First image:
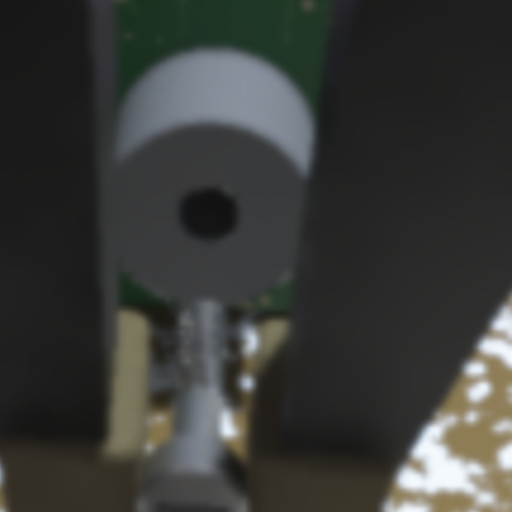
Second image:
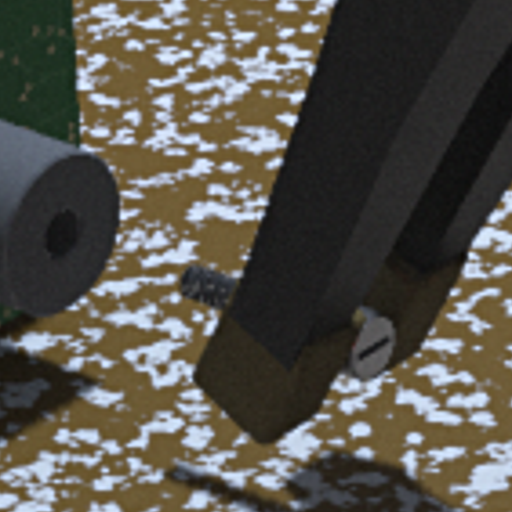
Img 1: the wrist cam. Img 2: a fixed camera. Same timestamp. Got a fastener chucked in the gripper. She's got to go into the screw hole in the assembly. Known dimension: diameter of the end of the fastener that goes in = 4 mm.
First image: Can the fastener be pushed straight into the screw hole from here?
Yes. It's lined up and straight, so guide it straight in.
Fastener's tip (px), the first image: (203, 321)
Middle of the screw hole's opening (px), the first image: (209, 216)
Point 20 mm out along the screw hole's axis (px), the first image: (202, 331)
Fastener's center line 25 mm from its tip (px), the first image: (192, 506)
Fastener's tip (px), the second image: (190, 280)
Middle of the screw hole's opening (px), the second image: (64, 234)
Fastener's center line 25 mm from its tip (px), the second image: (370, 347)
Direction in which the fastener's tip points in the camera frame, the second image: [-0.76, -0.25, 0.61]
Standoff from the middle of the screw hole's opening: 1.86 cm
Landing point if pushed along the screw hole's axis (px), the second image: (64, 234)
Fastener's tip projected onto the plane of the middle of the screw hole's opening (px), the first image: (209, 215)
